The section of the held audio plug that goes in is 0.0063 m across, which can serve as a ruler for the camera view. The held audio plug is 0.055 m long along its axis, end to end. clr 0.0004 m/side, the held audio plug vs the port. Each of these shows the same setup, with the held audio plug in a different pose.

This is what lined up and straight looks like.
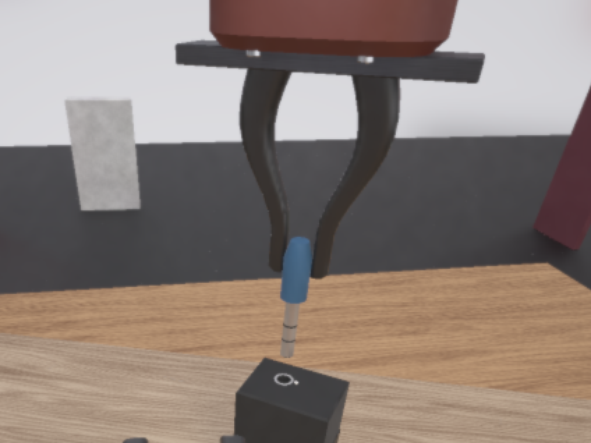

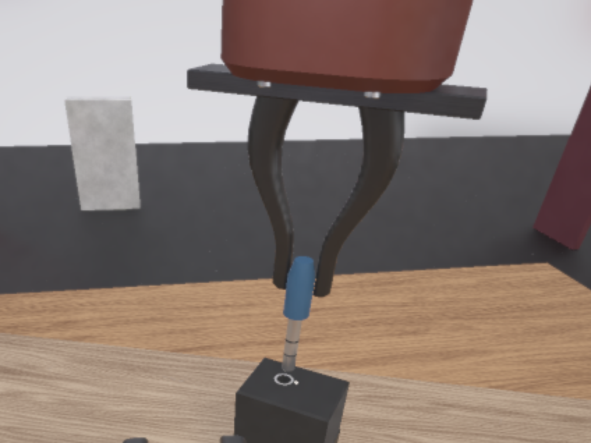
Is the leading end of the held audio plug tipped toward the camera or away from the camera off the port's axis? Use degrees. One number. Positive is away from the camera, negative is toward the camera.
0

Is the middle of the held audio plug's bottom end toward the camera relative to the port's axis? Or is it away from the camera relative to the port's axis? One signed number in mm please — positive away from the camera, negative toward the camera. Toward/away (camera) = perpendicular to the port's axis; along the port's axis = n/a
0.8

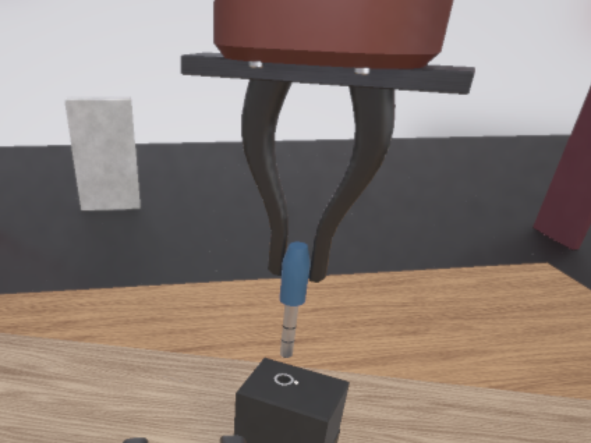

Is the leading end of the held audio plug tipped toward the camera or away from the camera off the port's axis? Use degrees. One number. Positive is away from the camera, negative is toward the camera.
1

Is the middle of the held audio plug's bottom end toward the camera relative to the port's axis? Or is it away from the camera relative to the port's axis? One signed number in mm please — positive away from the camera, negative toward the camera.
6.1

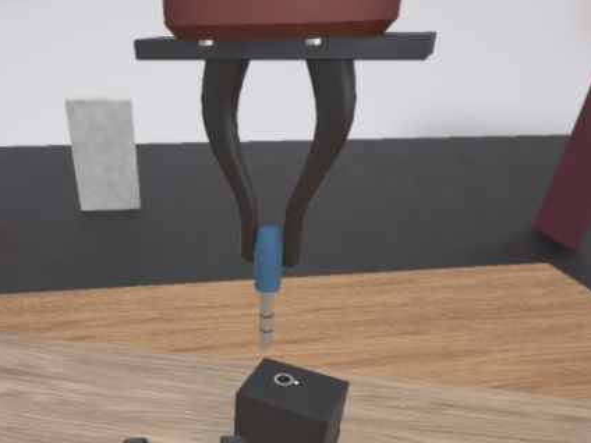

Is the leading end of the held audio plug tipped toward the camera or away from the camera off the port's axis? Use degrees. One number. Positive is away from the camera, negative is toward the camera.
-1

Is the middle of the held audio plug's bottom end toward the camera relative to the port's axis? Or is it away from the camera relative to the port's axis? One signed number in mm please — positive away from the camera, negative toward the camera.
1.9
